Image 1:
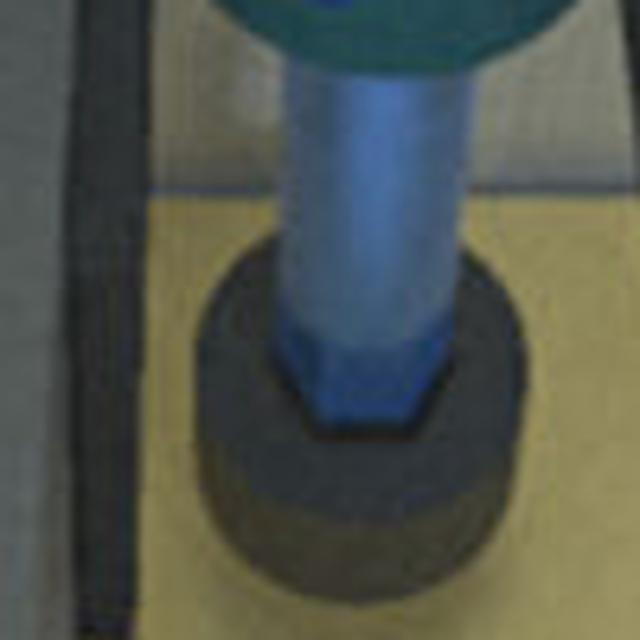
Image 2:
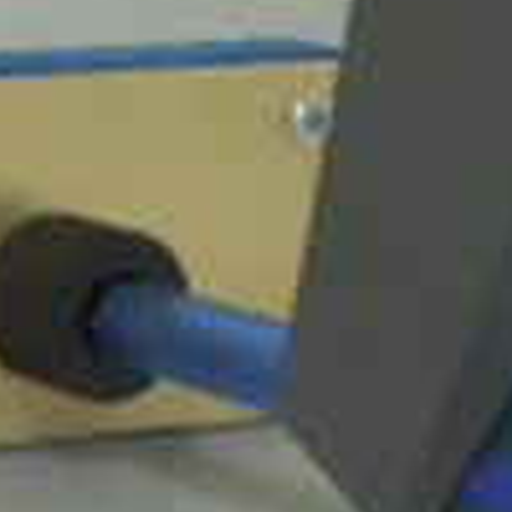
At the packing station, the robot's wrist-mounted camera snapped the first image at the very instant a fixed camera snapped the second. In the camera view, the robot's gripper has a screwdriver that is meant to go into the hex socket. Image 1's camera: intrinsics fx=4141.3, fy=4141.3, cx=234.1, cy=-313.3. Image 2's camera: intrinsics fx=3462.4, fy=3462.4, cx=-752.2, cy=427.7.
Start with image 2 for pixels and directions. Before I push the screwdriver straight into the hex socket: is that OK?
Yes. It's lined up and straight, so guide it straight in.
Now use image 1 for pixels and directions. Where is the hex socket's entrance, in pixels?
[361, 363]
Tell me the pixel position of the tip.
[361, 354]
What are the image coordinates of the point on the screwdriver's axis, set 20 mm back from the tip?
[373, 169]
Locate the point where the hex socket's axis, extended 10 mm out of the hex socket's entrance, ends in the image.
[367, 276]
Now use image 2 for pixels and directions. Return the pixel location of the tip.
[124, 320]
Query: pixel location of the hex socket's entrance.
[117, 317]
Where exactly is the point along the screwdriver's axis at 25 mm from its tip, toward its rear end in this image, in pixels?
[301, 375]
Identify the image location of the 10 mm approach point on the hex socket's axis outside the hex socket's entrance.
[184, 339]
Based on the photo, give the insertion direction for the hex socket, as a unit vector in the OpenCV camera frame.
[-0.38, -0.22, 0.90]
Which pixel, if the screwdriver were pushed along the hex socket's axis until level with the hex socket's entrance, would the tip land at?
[117, 317]
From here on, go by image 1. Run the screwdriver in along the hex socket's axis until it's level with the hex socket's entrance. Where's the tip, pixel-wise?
[361, 363]
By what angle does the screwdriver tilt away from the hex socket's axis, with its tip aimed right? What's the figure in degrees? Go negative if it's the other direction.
0
